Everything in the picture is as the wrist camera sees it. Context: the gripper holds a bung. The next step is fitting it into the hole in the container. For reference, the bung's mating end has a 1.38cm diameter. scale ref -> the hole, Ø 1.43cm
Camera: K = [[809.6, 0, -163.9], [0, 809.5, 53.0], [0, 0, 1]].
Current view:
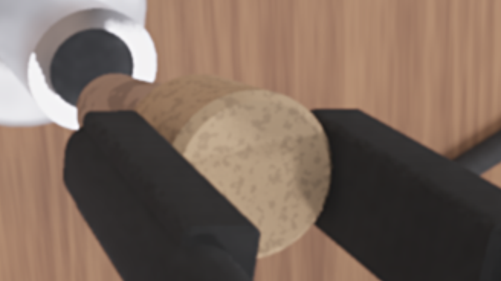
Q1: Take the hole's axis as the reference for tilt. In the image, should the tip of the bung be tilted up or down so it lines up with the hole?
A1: up

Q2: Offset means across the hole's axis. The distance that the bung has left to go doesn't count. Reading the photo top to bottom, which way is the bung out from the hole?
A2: Toward the bottom

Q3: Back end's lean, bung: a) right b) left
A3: a

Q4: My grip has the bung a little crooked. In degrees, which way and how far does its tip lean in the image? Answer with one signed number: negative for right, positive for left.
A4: 3°

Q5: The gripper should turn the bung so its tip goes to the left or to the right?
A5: So the tip goes to the right.
